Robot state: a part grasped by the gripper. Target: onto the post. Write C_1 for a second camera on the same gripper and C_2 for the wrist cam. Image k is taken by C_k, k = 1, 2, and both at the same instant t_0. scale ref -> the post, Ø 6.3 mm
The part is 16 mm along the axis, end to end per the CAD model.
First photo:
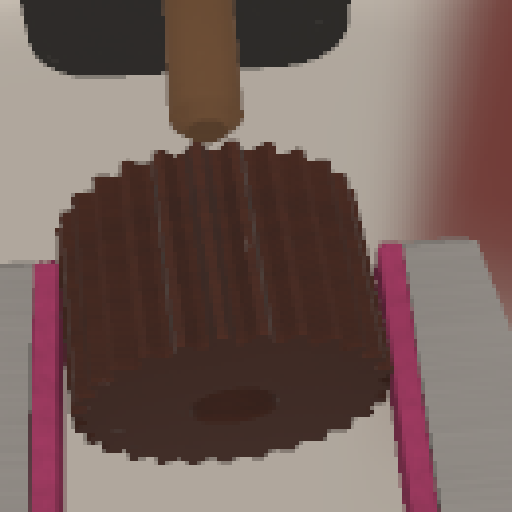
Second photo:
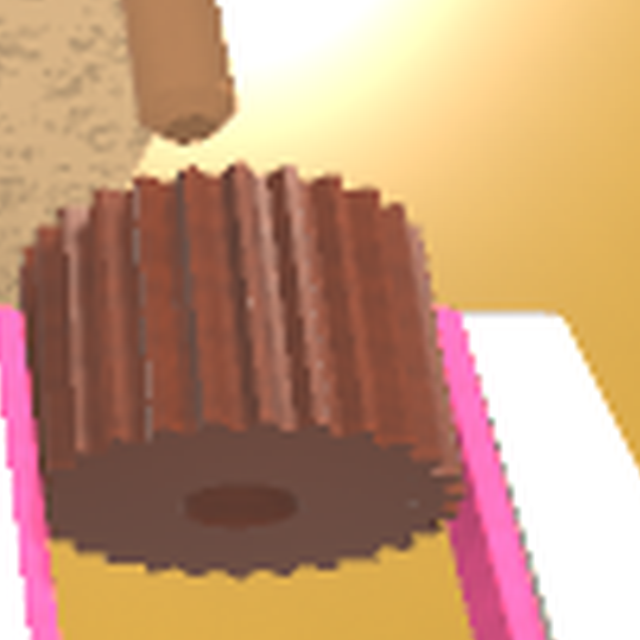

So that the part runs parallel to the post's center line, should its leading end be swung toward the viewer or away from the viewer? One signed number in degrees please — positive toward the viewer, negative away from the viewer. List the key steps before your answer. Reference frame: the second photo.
If it were straight, the part would be seen about 63° from end-on
It's seen about 62° from end-on
Its back end leans 63 - 62 = 1° toward the viewer, so its leading end points away from the viewer
Answer: 1

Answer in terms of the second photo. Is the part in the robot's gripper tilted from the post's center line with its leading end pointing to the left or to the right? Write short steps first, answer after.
Leading end at (216, 265)
10 mm back along its center line: (231, 415)
If it were straight, that would be at (241, 416)
The difference has a component of 10.1 px to the left
At about 17.81 px/mm, that's 10.1 / 17.81 = 0.6 mm
Its back end leans asin(0.6 / 10) = 3° that way, so its leading end points to the right
Answer: right

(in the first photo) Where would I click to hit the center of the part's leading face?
(207, 225)

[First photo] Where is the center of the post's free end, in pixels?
(207, 131)

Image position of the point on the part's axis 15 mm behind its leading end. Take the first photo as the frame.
(232, 399)

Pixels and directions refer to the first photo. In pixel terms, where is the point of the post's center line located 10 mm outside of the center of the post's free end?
(214, 236)

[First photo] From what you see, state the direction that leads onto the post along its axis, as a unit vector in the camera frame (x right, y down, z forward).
[-0.11, -0.75, 0.65]

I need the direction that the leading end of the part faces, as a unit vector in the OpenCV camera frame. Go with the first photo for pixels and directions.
[-0.17, -0.75, 0.64]

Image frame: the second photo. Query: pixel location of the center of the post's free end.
(190, 130)

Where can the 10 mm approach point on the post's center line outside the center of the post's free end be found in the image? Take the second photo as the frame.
(213, 268)

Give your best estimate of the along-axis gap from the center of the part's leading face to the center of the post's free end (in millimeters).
9.4 mm

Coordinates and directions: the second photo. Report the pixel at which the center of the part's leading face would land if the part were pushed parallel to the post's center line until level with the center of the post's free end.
(195, 136)

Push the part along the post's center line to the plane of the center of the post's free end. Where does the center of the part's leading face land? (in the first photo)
(201, 127)

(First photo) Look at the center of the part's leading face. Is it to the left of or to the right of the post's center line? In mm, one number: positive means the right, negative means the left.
-0.5
